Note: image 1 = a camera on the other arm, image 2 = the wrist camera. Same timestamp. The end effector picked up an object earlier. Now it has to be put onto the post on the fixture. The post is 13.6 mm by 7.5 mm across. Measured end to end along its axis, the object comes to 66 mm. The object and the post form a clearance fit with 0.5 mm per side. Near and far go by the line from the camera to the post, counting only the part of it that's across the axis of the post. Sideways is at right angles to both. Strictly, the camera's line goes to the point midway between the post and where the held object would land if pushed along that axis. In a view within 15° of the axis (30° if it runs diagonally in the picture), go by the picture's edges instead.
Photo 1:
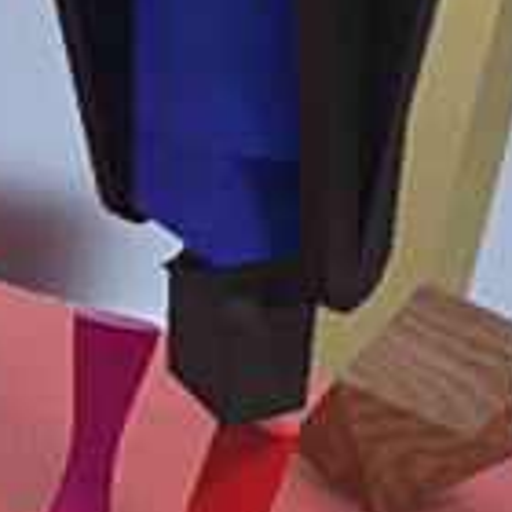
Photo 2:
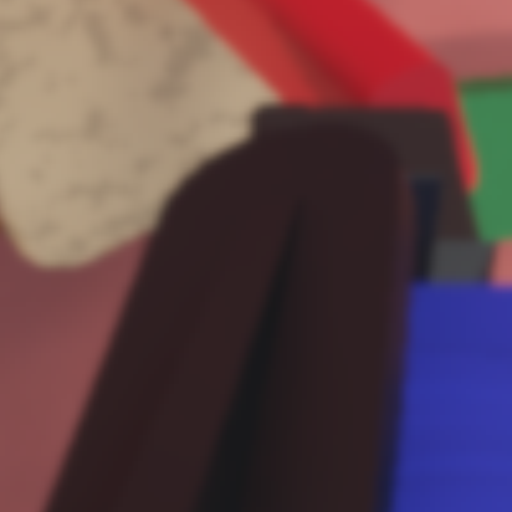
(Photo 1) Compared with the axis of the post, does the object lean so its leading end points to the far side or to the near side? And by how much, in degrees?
Far side, 16.0°
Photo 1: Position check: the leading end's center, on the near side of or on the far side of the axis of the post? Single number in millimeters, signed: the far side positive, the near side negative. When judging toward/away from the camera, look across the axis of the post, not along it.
-7.9
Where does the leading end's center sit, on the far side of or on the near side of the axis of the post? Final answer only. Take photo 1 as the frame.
Near side
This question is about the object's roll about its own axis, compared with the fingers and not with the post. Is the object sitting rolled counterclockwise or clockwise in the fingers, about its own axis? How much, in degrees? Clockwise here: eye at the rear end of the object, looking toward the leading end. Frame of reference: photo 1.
Clockwise, 19.5°
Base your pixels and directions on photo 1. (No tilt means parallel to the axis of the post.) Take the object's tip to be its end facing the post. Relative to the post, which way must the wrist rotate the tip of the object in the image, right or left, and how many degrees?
Left, 12.9 degrees
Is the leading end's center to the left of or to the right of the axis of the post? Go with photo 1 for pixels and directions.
Left
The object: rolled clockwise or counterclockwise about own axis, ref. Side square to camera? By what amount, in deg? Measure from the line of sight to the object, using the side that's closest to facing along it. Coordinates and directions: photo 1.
Counterclockwise, 31.9°
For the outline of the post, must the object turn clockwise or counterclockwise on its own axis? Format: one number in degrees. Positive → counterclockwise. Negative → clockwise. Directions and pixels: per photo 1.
20.0
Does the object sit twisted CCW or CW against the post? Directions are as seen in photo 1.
It sits twisted 20.0° CW.
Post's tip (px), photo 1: x=261, y=417
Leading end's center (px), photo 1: x=234, y=388
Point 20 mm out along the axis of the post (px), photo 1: x=300, y=306
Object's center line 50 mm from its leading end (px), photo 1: x=254, y=59
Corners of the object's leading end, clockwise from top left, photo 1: x=163, y=369, x=240, y=352, x=309, y=409, x=226, y=431
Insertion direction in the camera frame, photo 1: [-0.31, 0.92, 0.25]
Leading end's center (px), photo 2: x=337, y=224
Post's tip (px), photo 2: x=422, y=143
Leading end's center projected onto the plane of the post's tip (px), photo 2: x=307, y=193
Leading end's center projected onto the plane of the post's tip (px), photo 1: x=223, y=419
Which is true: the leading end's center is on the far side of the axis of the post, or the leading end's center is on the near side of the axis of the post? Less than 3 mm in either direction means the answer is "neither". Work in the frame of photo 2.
Near side
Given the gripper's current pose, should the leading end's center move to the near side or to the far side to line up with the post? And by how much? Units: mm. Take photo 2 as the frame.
Far side, 4.5 mm
